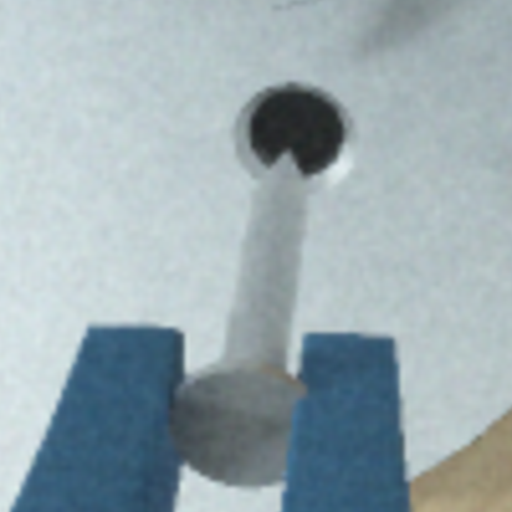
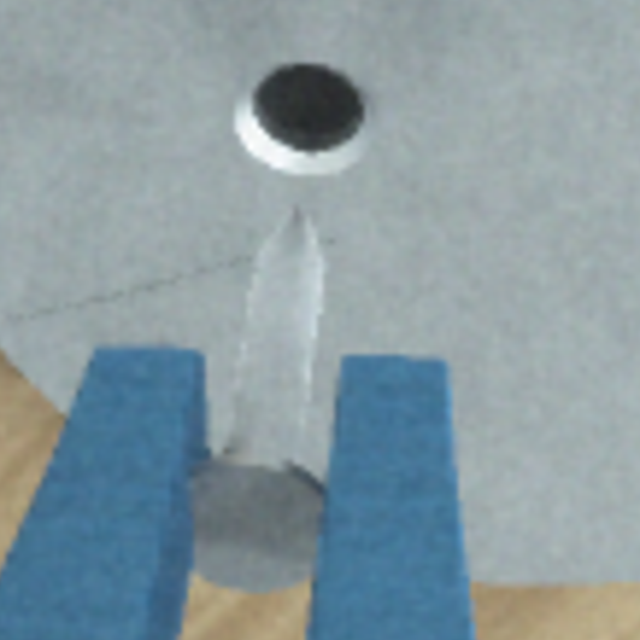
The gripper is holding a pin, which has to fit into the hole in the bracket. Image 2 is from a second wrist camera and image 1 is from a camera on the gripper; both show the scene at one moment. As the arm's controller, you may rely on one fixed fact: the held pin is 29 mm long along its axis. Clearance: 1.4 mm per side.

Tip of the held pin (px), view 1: (287, 154)
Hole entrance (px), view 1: (295, 140)
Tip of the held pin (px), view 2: (299, 208)
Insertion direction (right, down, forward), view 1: [0.02, -0.56, 0.83]
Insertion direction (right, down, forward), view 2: [0.03, -0.72, 0.69]
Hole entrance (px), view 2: (306, 119)

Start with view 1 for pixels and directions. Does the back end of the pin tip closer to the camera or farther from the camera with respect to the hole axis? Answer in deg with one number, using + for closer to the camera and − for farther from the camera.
-6

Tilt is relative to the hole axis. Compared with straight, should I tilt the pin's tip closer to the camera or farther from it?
Farther from the camera.

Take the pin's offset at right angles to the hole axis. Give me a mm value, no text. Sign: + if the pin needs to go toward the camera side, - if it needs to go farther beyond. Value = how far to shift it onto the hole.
-2
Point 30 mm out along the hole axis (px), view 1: (253, 368)
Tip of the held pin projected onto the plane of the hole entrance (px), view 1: (295, 114)
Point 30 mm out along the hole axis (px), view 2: (258, 471)
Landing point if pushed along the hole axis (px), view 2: (307, 144)
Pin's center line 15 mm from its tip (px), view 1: (266, 285)
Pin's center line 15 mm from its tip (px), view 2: (275, 361)
